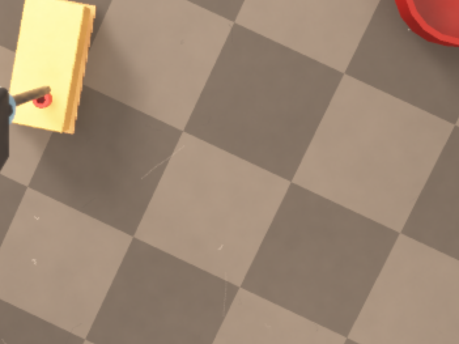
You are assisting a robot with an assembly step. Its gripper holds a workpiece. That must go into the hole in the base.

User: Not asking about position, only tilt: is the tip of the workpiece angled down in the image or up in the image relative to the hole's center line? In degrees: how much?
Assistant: Up, 1.7°
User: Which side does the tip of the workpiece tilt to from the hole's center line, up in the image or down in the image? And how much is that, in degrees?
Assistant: Up, 1.7°
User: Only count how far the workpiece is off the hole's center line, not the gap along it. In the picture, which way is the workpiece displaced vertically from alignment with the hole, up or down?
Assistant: Up
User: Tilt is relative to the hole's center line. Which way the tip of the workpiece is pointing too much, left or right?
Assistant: It points too much to the left.
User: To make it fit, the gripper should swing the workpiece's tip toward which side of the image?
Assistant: Right
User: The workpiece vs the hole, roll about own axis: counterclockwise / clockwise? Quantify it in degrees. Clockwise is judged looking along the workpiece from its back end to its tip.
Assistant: Unclear from this view: probably between 22.0° clockwise and 12.0° counterclockwise. A closer look or another angle would help.
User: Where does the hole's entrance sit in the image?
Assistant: (40, 99)
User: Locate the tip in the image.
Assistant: (46, 89)
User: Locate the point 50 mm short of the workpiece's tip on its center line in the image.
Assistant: (19, 99)
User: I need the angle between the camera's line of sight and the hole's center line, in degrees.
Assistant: 13.7°
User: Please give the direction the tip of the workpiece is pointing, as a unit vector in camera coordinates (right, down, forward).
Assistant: [0.00, -0.10, 1.00]
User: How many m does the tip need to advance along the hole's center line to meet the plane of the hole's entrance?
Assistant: Unclear from nearly end-on: about 0.0000 to 0.0160 m. A side view would help.
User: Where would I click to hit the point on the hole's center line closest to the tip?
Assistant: (36, 100)
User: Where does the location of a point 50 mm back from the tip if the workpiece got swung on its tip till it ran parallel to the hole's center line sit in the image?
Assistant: (12, 94)
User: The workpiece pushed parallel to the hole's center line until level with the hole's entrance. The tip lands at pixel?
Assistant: (50, 89)
